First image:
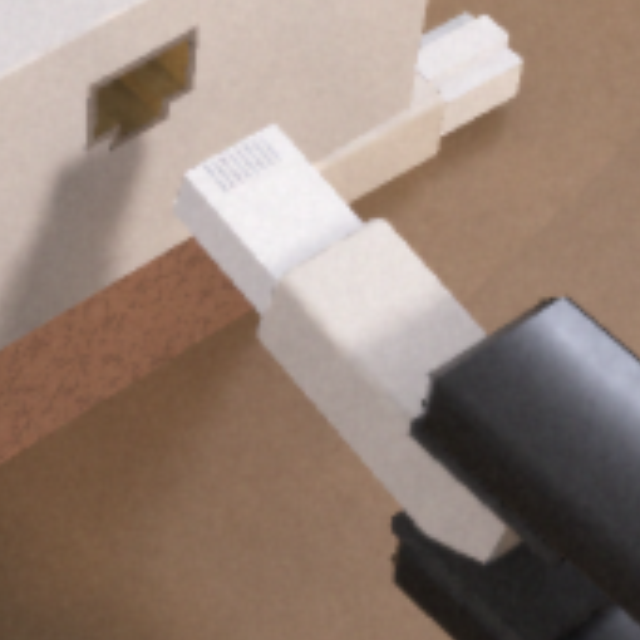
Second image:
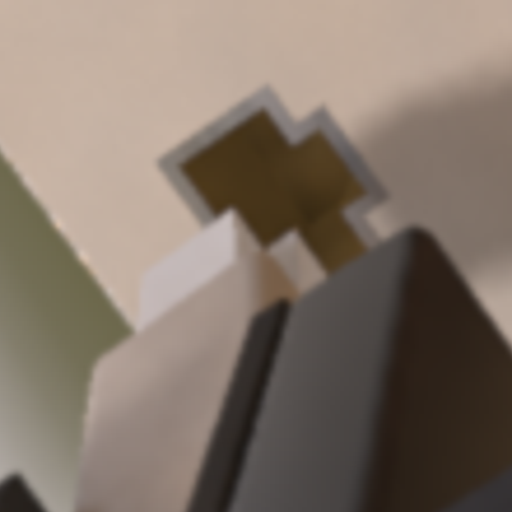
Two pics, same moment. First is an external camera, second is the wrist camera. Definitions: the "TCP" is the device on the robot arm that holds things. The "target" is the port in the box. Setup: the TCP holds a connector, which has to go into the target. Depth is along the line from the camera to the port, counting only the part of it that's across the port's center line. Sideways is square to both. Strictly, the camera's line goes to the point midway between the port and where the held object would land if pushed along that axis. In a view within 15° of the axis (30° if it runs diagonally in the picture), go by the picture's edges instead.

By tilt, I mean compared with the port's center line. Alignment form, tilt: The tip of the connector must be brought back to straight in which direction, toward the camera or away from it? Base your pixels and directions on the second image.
The tip must be brought back 9° toward the camera.
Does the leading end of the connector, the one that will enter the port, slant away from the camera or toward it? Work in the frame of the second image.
away
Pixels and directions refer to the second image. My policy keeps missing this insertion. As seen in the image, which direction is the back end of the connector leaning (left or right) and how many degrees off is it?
Right, 7 degrees
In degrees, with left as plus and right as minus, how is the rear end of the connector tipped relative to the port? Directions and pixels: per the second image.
-7°
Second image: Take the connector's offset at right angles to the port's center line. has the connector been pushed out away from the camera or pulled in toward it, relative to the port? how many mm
pushed out away from the camera, 1.4 mm
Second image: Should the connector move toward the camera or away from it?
toward
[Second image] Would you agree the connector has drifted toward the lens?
No
